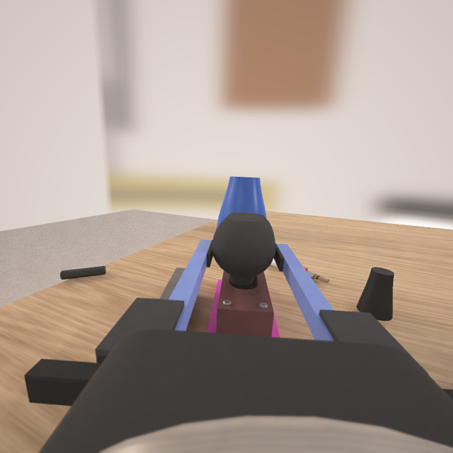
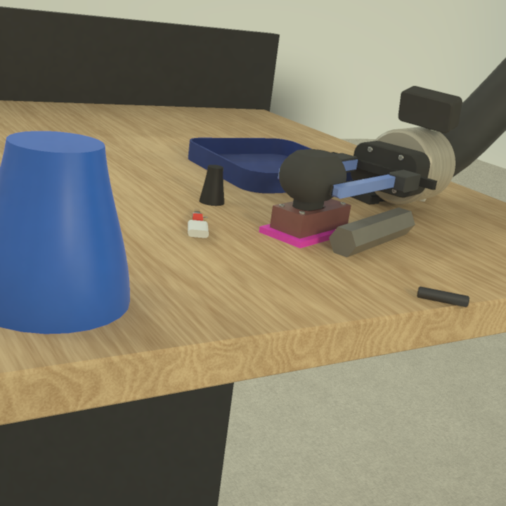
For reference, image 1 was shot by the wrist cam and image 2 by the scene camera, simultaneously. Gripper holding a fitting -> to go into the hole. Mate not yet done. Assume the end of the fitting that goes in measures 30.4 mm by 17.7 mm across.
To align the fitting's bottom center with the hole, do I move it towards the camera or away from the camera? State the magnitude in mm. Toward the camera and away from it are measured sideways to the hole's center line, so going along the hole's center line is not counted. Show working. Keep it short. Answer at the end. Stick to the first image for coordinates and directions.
The first image: bottom at (242, 276), hole at (243, 278)
The second image: bottom at (307, 206), hole at (309, 206)
Let g be the gap along the axis, d the offset away from the first image's camera, and s the offset to the right in the first image
s ≈ -1.0 mm
In the first image it looks 1.4 mm out along the axis: 0.9 g + 0.43 d = 1.4
In the second image it looks -0.6 mm out along the axis: 0.96 g - 0.21 d + 0.16 s = -0.6
Solving: g = 0.2 mm, d = 2.9 mm
Answer: towards, 2.9 mm

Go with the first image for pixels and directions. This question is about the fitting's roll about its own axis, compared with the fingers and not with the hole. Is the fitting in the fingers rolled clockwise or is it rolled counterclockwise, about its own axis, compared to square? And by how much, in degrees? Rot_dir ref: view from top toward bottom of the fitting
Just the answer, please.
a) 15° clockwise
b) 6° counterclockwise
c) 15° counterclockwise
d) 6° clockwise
d

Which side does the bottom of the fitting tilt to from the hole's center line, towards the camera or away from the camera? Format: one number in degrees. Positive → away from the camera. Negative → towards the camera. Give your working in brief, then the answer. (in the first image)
If it were straight, the fitting would be seen about 65° from end-on
It's seen about 65° from end-on
Its top leans 65 - 65 = 0°
Answer: 0
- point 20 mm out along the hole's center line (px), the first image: (245, 253)
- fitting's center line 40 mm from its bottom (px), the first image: (245, 225)
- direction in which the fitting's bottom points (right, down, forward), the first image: [-0.04, 0.97, 0.22]
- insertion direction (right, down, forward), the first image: [-0.04, 0.97, 0.22]
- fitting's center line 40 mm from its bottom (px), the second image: (315, 160)
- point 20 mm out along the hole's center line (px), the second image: (312, 183)
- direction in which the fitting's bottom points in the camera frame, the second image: [-0.12, 0.93, 0.34]
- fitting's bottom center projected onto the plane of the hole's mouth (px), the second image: (307, 207)
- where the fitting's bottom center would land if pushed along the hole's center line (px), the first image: (242, 276)
